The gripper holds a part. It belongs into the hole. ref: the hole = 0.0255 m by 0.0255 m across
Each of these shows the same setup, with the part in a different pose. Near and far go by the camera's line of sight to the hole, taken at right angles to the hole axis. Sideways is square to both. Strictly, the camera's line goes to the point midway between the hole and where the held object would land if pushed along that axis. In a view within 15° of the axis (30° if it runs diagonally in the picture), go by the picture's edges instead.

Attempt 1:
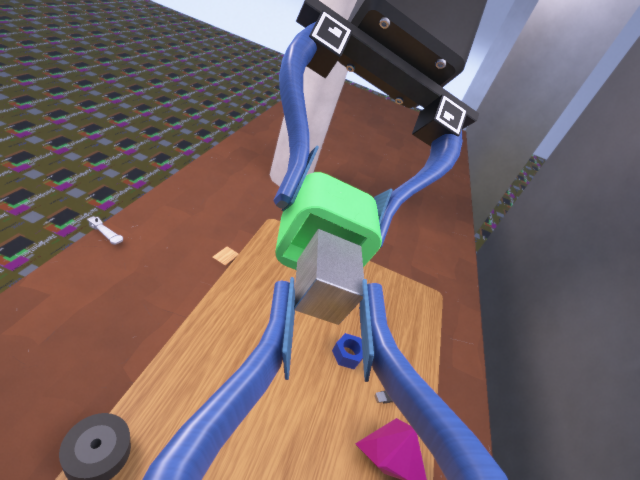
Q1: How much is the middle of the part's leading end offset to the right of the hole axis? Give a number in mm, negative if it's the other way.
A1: +2.1

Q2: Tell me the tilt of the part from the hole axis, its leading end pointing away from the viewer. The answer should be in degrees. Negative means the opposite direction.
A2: 0

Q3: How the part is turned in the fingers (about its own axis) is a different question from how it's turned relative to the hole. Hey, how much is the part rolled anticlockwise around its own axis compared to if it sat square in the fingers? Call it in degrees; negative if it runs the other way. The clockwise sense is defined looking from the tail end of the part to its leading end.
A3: -26

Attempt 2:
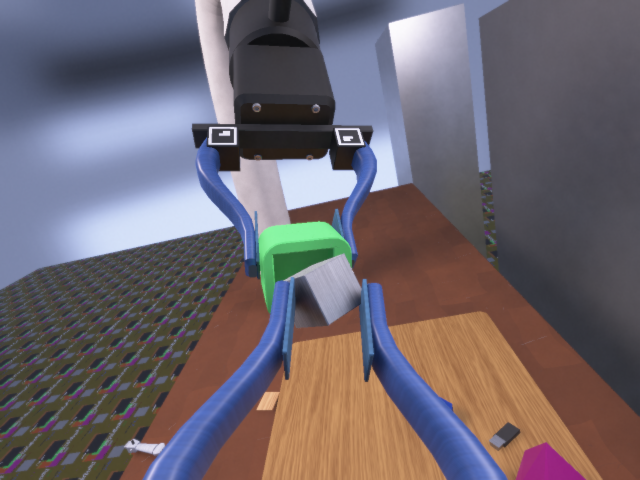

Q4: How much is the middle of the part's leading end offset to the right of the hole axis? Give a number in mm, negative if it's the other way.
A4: -3.2

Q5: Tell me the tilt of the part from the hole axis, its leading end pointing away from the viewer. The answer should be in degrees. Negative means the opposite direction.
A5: +22

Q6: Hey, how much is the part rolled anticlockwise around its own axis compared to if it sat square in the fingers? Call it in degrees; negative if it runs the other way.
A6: +32

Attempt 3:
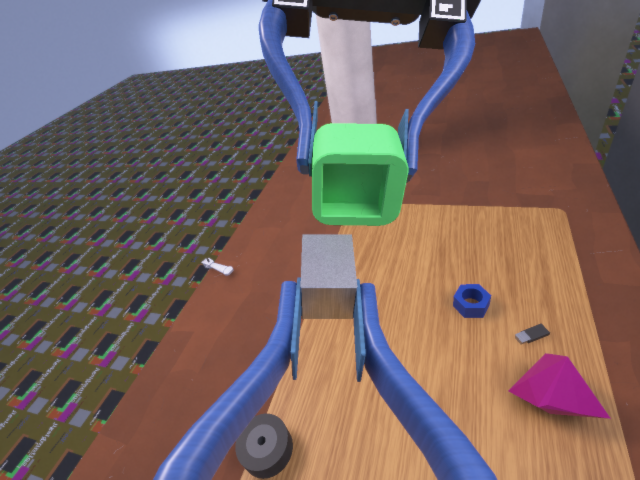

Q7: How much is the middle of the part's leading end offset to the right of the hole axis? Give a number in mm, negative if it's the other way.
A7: -12.1

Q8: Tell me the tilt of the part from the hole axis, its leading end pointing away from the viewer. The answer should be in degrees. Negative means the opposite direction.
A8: -2

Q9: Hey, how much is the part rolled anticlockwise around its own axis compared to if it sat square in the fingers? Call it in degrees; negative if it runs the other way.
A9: 0

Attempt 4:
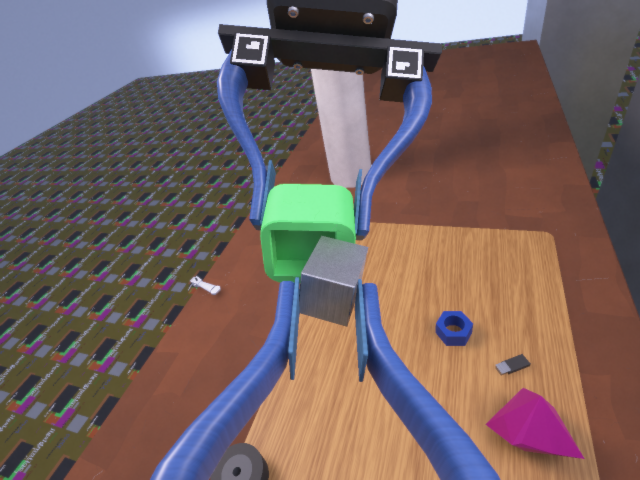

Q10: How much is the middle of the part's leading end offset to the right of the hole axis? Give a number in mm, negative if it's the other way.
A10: +15.8

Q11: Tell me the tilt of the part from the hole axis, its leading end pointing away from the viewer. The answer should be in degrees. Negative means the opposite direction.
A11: +10

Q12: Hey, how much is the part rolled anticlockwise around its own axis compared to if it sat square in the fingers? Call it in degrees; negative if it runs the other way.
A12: -5

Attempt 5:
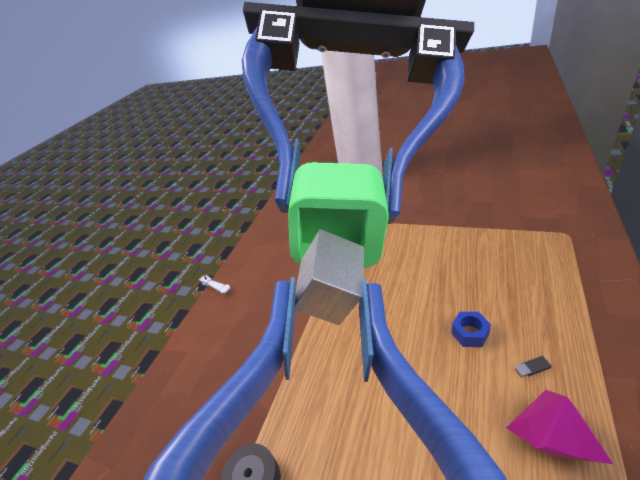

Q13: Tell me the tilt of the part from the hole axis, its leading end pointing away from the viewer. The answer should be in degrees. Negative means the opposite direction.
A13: 0

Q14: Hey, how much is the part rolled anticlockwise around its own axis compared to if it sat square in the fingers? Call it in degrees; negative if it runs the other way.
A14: -23

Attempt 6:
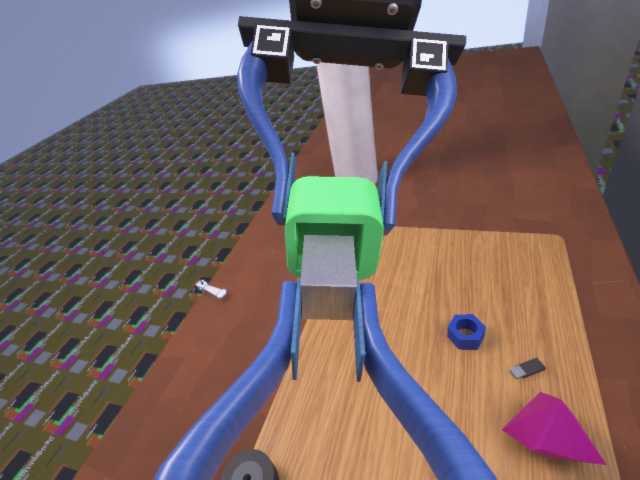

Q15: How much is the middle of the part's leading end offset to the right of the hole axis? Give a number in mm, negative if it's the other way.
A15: 0.0

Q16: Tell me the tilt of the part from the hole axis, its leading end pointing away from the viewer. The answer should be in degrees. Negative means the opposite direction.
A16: 0

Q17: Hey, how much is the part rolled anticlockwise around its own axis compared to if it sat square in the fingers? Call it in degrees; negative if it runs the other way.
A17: 0

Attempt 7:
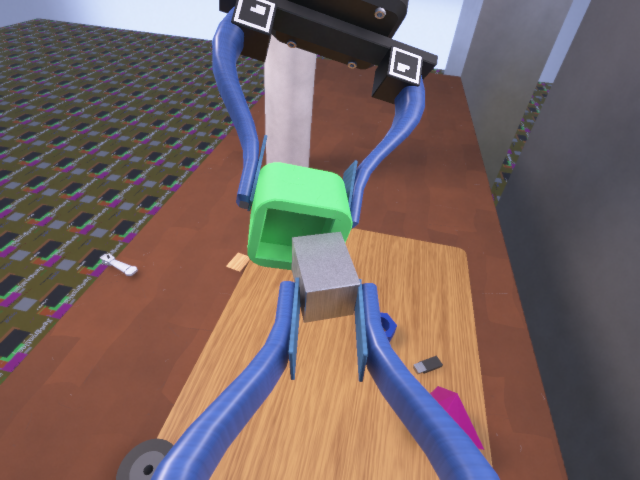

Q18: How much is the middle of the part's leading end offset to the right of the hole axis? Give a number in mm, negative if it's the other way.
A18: +8.1

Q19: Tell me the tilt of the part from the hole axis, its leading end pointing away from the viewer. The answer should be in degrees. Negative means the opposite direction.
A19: -3

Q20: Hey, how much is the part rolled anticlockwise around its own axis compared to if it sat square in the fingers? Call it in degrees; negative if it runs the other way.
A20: -3

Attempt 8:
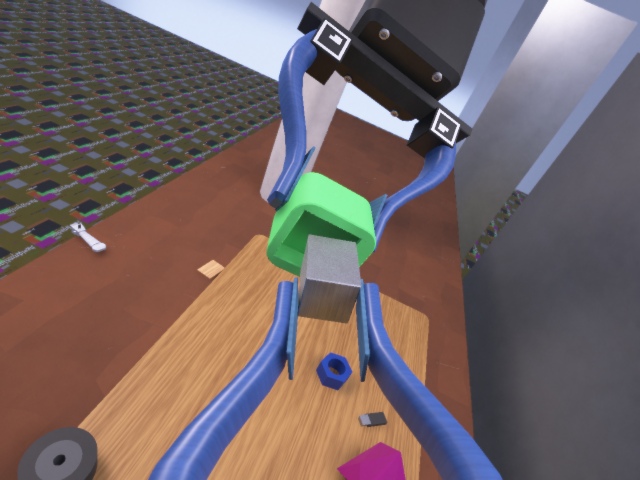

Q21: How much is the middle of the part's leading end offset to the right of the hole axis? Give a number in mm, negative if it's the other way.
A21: +4.5

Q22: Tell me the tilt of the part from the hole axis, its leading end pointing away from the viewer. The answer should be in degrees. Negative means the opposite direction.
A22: +2

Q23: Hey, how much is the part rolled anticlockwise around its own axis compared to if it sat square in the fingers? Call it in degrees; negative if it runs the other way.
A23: -11
